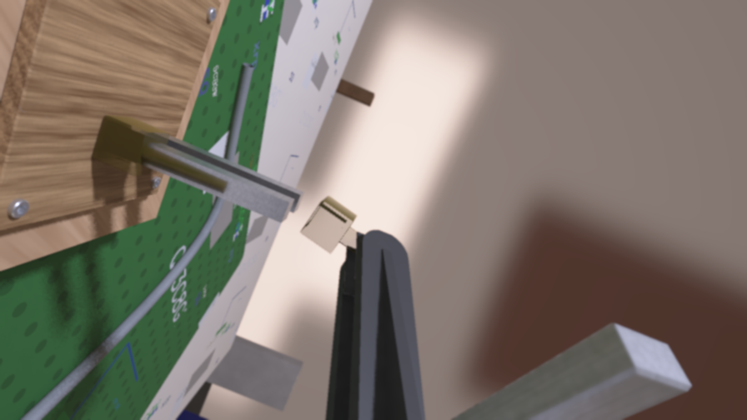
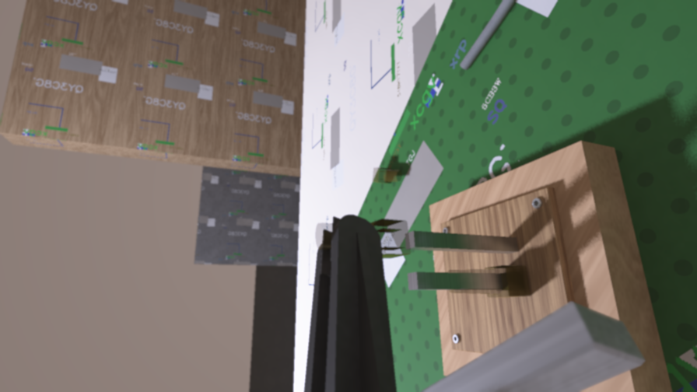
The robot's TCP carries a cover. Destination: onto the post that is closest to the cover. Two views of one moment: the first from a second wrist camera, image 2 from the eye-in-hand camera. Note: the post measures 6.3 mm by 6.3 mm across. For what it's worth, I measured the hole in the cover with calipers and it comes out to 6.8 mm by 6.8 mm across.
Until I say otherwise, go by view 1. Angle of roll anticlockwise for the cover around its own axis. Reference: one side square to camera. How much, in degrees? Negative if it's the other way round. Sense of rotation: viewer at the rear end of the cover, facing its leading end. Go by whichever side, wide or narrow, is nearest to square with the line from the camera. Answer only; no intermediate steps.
16

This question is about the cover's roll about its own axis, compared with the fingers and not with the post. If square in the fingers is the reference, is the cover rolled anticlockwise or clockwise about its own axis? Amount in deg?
clockwise, 25°

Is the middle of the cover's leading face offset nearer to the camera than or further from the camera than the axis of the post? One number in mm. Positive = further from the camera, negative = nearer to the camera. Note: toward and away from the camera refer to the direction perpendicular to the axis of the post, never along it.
-0.2

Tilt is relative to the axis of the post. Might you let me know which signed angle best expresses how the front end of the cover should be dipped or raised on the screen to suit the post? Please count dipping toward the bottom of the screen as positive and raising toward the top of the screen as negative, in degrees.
+12°

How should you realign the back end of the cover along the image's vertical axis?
Tilt it up
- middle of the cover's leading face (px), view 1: (314, 213)
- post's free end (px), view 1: (299, 202)
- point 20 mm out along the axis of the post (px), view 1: (357, 227)
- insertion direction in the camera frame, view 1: [-0.92, -0.39, -0.04]
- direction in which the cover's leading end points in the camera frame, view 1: [-0.82, -0.58, -0.04]
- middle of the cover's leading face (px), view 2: (398, 240)
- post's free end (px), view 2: (409, 240)
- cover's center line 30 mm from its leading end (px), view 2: (331, 236)
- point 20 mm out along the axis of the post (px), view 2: (362, 237)
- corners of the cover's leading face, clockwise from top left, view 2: (385, 227), (407, 220), (411, 253), (389, 259)
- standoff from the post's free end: 5.8 mm
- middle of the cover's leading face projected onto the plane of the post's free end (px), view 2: (411, 240)
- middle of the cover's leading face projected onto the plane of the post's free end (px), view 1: (297, 206)
